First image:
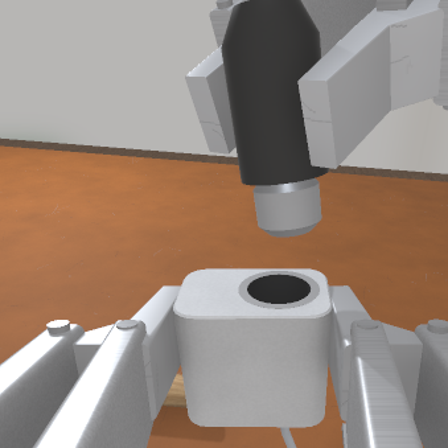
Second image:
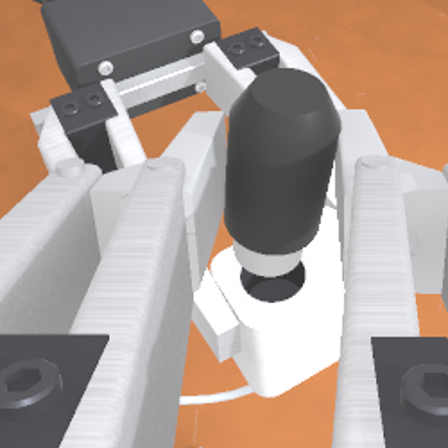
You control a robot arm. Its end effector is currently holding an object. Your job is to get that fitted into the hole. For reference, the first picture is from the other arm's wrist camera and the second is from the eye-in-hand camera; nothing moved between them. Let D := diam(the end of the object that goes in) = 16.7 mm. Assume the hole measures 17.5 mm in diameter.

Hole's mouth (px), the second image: (273, 274)
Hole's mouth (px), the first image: (278, 288)
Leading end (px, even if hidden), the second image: (267, 254)
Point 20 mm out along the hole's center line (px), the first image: (278, 217)
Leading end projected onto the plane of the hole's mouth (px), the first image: (290, 281)
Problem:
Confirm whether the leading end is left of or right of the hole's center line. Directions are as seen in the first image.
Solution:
Right
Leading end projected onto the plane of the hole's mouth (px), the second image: (270, 290)
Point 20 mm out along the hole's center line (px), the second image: (268, 225)
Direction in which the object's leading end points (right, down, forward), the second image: [-0.10, 0.71, 0.70]
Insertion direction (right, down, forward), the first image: [0.02, 0.85, 0.53]
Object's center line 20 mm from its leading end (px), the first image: (281, 150)
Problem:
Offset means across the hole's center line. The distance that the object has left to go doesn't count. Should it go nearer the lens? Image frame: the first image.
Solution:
Yes
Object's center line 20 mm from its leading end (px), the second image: (274, 198)
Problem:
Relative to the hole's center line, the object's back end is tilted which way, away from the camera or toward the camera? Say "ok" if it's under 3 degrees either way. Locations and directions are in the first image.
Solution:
Away
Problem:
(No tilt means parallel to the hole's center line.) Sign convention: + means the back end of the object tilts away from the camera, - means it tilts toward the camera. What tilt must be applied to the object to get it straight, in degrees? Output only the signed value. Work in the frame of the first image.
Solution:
-5
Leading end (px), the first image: (290, 230)
